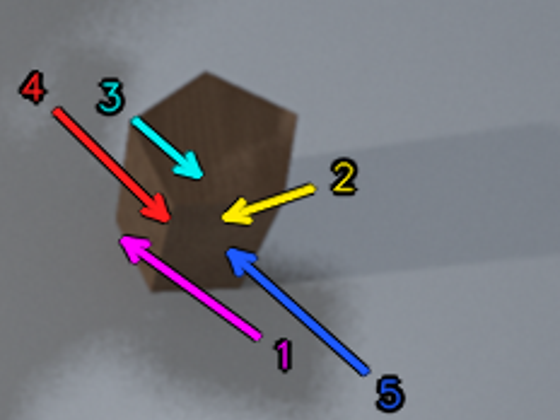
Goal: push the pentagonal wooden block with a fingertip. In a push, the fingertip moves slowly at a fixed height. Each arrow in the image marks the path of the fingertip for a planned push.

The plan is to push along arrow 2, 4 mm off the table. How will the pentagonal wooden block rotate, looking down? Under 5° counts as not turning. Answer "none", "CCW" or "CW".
none
